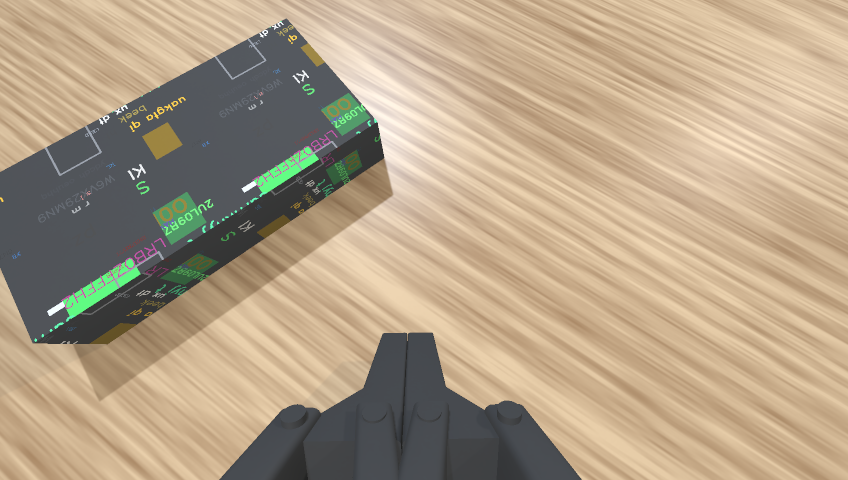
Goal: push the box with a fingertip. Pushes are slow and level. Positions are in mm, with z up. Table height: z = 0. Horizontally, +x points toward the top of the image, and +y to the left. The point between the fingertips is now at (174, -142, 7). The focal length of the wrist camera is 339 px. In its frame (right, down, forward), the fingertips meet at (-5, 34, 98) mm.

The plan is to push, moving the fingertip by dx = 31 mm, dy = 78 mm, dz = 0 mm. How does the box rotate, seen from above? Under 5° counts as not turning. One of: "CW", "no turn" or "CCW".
CW

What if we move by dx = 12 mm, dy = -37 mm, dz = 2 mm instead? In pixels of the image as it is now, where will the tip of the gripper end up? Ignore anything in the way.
(532, 314)

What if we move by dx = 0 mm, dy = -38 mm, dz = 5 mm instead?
(545, 356)

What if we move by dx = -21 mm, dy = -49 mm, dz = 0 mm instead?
(588, 438)
